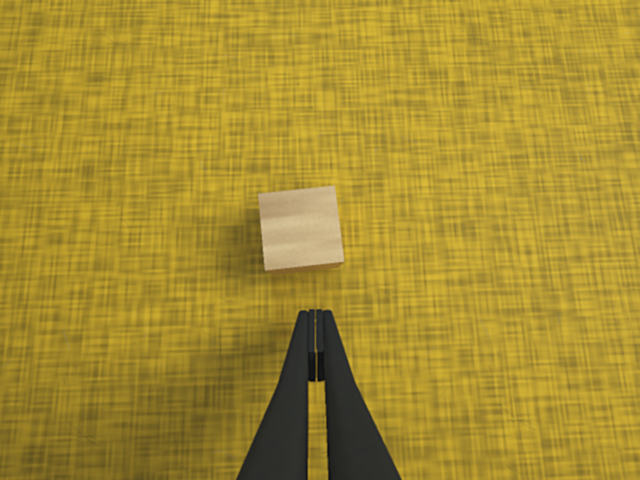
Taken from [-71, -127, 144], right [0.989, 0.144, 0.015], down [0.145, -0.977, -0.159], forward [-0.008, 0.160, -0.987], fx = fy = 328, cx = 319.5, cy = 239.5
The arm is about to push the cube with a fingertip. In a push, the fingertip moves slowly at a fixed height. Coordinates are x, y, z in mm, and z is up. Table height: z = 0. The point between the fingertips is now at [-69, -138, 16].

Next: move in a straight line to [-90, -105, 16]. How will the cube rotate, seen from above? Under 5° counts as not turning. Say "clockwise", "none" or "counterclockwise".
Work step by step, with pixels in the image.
The push goes from [315, 323] to [273, 231].
In the image, it goes mostly up.
The center of mass is at [302, 234].
The push's line passes left of the center of mass.
Pushing up, left of the center of mass, turns it clockwise.
Answer: clockwise
